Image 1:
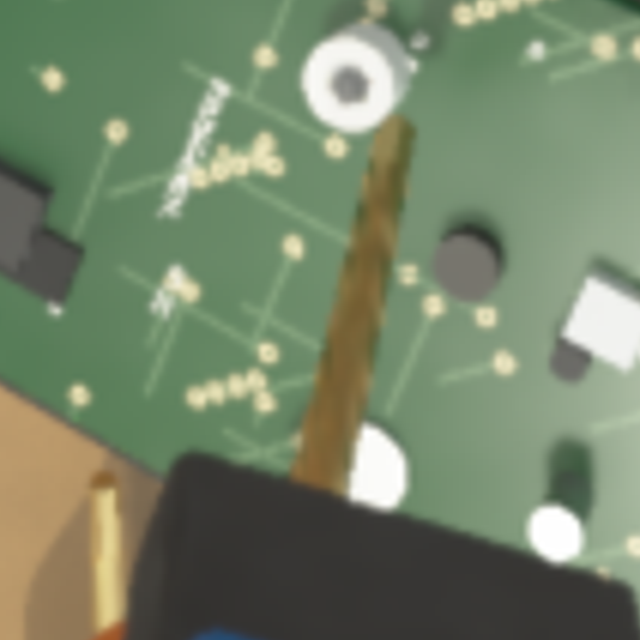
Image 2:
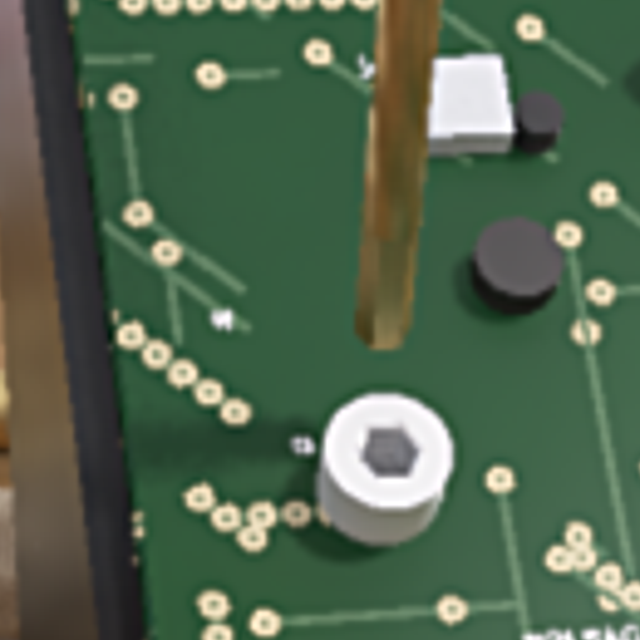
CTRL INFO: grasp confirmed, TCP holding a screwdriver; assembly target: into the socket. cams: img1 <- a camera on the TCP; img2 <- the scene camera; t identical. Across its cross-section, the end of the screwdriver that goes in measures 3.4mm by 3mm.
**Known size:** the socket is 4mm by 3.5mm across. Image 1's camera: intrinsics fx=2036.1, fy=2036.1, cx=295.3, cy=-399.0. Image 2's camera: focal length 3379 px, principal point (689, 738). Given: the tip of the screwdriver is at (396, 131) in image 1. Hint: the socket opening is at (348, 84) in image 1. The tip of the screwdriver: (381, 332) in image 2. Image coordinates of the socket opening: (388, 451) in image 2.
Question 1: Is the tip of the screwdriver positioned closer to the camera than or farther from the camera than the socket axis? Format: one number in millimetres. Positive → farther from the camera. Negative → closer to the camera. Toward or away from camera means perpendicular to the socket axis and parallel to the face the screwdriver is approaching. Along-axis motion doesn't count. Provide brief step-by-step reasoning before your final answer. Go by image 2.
Image 2: leading end at (381, 332), socket at (388, 451)
Image 1: leading end at (396, 131), socket at (348, 84)
Let g be the gap along the axis, d the offset away from image 2's camera, and s the offset to the right in image 2
s ≈ -2.2 mm
In image 2 it looks 6.8 mm out along the axis: 0.48 g + 0.88 d + 0.01 s = 6.8
In image 1 it looks 5.4 mm across the axis (down is positive): 1.0 d + 0.02 s = 5.4
Solving: g = 4.2 mm, d = 5.4 mm
=> 5.4
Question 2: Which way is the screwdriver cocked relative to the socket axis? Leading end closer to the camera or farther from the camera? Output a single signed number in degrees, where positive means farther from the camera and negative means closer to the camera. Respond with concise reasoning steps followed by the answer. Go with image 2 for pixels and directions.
Leading end at (381, 332)
20 mm back along its center line: (402, 96)
If it were straight, that would be at (425, 154)
The difference has a component of 54.2 px farther from the camera
At about 15.01 px/mm, that's 54.2 / 15.01 = 3.6 mm
Its tail end leans asin(3.6 / 20) = 10° that way, so its leading end points closer to the camera
=> -10
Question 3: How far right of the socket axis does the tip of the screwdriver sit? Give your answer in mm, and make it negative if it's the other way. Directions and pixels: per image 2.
-2.2
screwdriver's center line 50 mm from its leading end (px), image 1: (326, 460)
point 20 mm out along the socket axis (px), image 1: (267, 163)
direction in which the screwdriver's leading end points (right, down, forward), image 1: [0.13, -0.12, 0.98]
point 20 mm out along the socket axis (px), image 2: (432, 285)
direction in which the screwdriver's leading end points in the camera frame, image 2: [-0.13, 0.57, 0.81]
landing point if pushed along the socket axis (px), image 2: (373, 367)
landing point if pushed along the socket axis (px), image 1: (411, 115)
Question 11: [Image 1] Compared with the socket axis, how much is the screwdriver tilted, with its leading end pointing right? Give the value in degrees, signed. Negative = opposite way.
-12
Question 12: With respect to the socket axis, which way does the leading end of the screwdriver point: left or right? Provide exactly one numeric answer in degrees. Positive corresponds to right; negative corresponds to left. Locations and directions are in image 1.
-12
